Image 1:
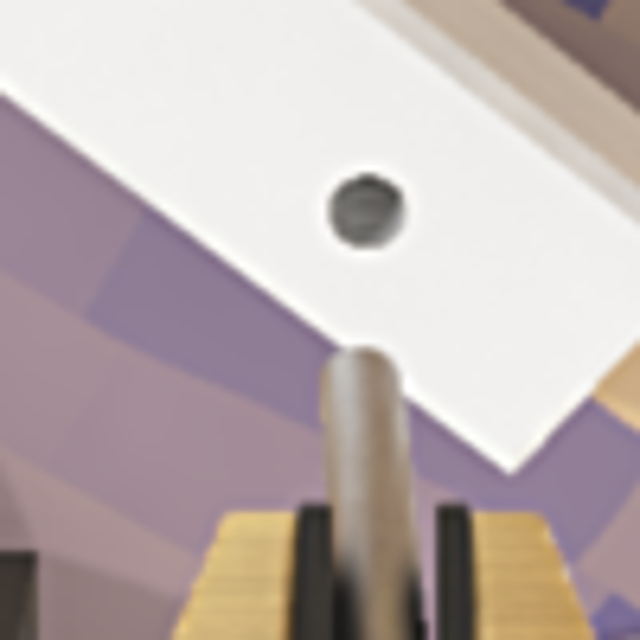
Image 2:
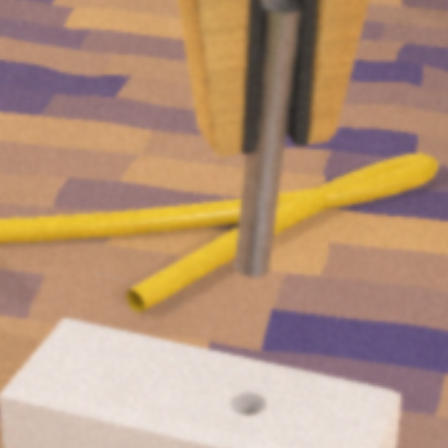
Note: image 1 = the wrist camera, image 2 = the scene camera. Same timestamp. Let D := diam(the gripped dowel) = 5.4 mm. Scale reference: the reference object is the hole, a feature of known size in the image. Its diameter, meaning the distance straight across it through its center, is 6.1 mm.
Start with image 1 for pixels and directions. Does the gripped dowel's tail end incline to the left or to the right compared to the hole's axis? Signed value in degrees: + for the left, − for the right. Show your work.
Tip at [361, 381]
20 mm back along its center line: [374, 549]
If it were straight, that would be at [358, 526]
The difference has a component of 15.6 px to the right
At about 16.87 px/mm, that's 15.6 / 16.87 = 0.9 mm
Its tail end leans asin(0.9 / 20) = 3° that way, so its tip points to the left
=> -3

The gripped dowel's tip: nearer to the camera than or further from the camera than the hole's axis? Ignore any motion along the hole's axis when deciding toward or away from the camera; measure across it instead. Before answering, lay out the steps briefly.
Image 1: tip at [361, 381], hole at [367, 212]
Image 2: tip at [252, 267], hole at [248, 403]
Let g be the gap along the axis, d the offset away from image 1's camera, and s the offset to the right in image 1
s ≈ -0.3 mm
In image 1 it looks 11.0 mm out along the axis: 0.38 g + 0.93 d = 11.0
In image 2 it looks 20.8 mm out along the axis: 0.79 g - 0.58 d + 0.21 s = 20.8
Solving: g = 27.0 mm, d = 0.8 mm
=> Further
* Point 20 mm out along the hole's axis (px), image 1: [365, 324]
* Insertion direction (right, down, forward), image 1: [0.00, -0.37, 0.93]
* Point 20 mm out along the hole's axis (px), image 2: [250, 302]
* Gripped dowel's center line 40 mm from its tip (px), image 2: [278, 30]
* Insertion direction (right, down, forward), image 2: [-0.07, 0.83, 0.55]
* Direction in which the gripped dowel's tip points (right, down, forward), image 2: [-0.14, 0.79, 0.59]
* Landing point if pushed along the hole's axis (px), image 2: [248, 407]
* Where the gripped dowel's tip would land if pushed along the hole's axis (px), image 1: [363, 223]
